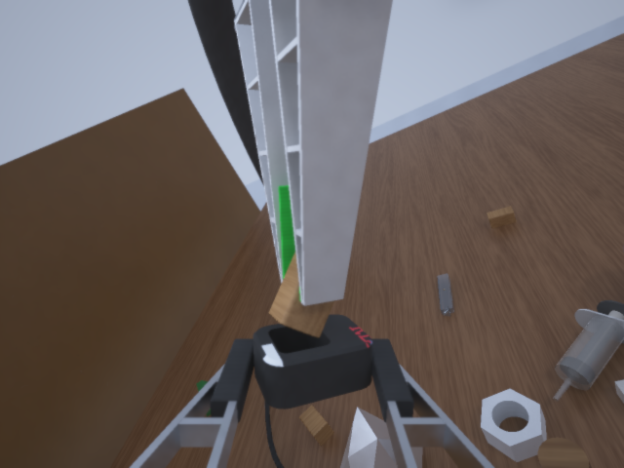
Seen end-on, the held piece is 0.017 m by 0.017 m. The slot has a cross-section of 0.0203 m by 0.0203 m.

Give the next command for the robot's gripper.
Swing the held piece's back end 24.8 degrees to the left and 18.1 degrees nearer to the camera, pivoting on its tip. Move the held piece 1.9 mm to the right. Then push it straight in.
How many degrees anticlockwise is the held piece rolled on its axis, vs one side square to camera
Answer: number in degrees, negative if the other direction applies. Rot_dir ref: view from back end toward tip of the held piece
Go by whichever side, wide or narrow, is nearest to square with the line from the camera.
25.2
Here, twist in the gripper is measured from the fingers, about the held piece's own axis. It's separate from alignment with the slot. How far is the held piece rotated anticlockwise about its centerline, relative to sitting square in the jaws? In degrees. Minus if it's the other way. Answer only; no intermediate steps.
-1.4
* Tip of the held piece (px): (293, 325)
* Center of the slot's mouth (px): (298, 336)
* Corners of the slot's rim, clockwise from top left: (266, 330), (313, 321), (333, 343), (280, 354)
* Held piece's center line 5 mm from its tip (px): (298, 313)
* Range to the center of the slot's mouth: 14.9 cm
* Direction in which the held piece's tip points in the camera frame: [-0.39, 0.91, -0.12]
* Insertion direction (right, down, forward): [0.01, 0.98, 0.21]
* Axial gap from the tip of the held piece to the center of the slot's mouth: 5.1 mm
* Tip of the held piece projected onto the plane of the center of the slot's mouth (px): (293, 337)
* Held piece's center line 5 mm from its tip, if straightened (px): (292, 313)
